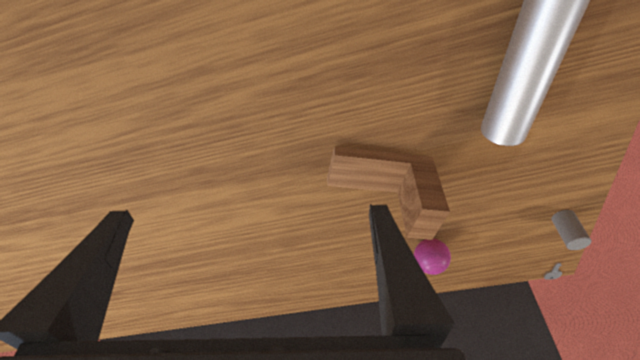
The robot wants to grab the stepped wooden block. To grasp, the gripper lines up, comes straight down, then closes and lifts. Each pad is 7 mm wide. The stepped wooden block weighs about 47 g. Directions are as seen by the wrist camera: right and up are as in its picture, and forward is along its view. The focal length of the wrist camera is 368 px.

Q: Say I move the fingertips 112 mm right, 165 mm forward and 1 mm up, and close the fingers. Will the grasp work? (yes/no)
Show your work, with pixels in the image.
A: Open fingertips: [360, 195] and [473, 192]
Their height above the table: 29 mm
Way in: clear.
The fingers overlap it by 32 mm from their tips.
Width at the pads: 23 mm
Once gripped, the pads press on it about 5° from head-on.
Weight: about 47 g
Center of mass: [400, 186], 15 mm horizontally from the middle of where it's gripped
The pads can hold that.
Answer: yes
